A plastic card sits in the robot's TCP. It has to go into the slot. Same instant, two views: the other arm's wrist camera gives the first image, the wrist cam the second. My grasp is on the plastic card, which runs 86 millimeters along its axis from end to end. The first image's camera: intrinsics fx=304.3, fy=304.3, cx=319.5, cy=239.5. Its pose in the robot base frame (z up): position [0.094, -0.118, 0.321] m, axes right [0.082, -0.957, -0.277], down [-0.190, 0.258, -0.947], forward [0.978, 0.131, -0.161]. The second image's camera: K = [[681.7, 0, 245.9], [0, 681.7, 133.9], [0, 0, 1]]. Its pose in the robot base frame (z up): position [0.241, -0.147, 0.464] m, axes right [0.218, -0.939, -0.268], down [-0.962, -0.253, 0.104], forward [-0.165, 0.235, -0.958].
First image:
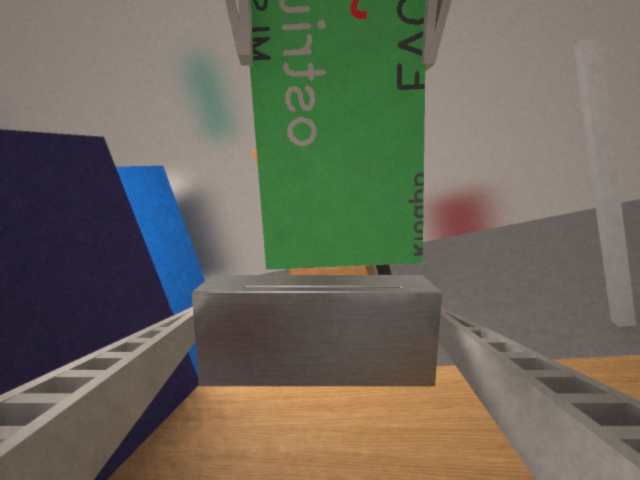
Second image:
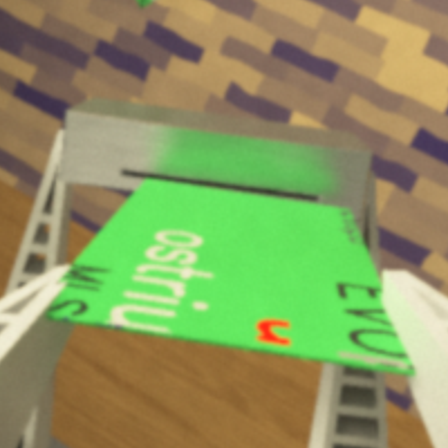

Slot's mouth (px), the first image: [322, 286]
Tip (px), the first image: [344, 266]
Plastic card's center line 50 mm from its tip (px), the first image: [338, 113]
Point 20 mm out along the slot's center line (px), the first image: [322, 230]
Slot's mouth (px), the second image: [220, 186]
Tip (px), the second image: [247, 195]
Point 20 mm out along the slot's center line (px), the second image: [218, 205]
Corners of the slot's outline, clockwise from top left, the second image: [125, 171], [315, 196], [314, 201], [125, 175]
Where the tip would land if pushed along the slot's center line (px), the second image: [247, 188]
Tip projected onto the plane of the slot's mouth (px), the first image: [343, 286]
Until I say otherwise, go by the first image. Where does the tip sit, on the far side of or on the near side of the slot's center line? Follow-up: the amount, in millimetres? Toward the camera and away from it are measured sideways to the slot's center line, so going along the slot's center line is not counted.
Far side, 1 mm
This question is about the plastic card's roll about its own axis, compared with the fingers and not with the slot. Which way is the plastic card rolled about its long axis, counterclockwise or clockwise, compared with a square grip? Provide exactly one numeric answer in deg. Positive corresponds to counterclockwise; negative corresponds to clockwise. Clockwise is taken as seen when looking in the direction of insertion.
-7.2
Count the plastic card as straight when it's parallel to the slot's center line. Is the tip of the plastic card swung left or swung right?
It's swung right.
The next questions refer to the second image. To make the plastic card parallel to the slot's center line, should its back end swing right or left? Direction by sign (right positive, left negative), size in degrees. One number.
2.6
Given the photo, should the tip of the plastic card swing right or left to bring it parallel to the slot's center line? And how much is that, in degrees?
Left, 2.6 degrees
